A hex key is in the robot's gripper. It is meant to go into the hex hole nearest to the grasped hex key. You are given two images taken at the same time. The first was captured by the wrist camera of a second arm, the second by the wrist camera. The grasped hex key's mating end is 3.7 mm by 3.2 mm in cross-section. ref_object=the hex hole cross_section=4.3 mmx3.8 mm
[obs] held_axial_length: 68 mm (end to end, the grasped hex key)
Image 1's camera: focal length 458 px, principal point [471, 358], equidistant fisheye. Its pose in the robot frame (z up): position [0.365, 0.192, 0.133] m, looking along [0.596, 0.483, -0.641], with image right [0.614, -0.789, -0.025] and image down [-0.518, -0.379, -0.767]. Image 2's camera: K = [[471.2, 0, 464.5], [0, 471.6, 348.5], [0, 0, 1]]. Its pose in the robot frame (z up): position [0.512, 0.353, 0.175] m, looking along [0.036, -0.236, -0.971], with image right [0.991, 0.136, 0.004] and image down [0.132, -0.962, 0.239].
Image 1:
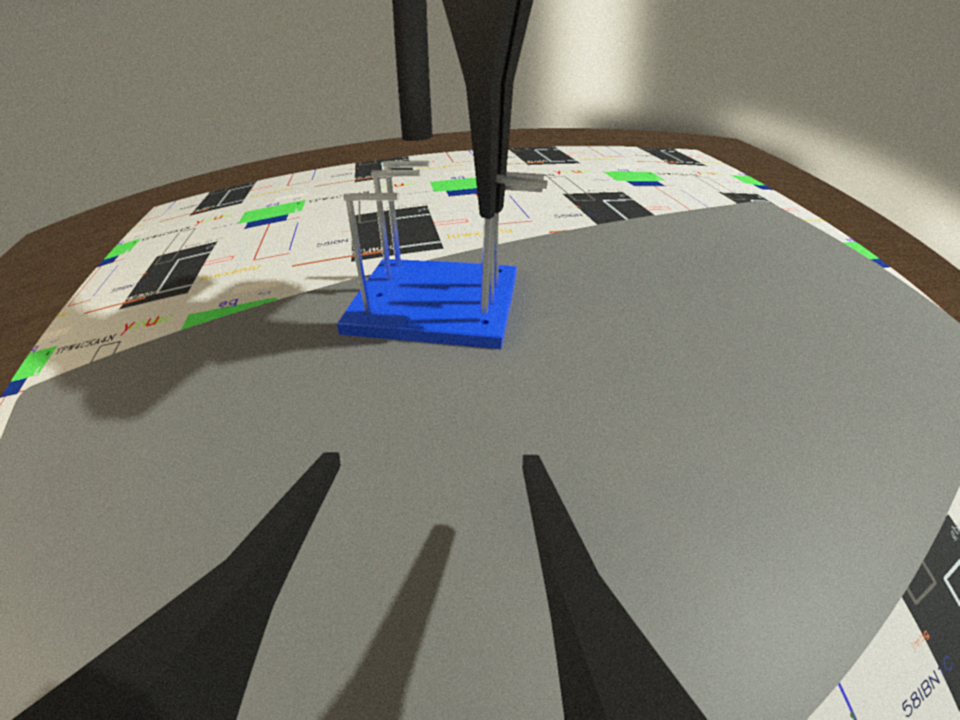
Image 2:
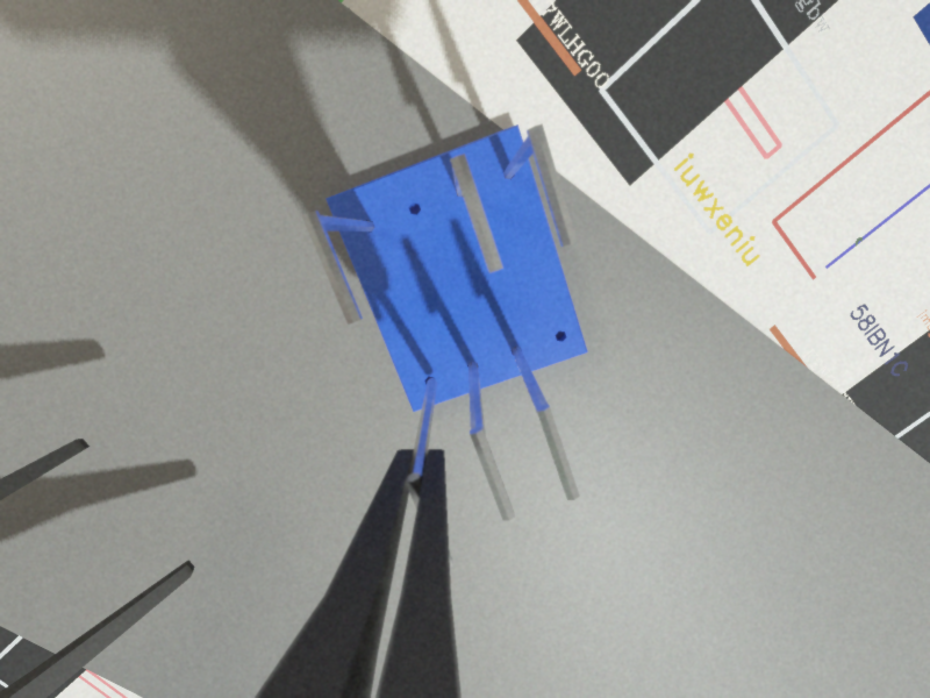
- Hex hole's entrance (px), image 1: [485, 322]
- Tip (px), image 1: [483, 312]
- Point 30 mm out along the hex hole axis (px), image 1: [484, 266]
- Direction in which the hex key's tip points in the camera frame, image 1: [-0.02, 0.75, 0.66]
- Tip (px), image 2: [432, 382]
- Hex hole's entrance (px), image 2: [430, 381]
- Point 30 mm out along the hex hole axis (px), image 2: [423, 411]
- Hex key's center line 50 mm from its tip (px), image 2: [421, 449]
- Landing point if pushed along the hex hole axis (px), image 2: [433, 378]
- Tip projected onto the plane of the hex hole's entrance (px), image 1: [484, 320]
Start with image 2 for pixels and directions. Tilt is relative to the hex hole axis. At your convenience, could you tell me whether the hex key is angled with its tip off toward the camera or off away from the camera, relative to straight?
Toward
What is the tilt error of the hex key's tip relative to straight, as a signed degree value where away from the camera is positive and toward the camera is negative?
-2.6°
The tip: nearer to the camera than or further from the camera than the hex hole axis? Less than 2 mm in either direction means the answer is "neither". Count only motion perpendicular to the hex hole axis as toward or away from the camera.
neither
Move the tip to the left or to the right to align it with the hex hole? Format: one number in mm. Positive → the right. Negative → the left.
-0.8
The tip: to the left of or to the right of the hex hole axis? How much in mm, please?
Right, 0.8 mm
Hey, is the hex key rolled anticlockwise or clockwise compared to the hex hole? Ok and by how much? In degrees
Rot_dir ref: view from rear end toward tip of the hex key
Can't tell exactly from this view: probably between 26.0° clockwise and 2.0° anticlockwise. A closer look or another angle would help.
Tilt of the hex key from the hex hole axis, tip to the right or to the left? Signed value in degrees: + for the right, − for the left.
-0.8
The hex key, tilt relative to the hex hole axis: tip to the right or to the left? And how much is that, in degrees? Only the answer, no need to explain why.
Left, 0.8°
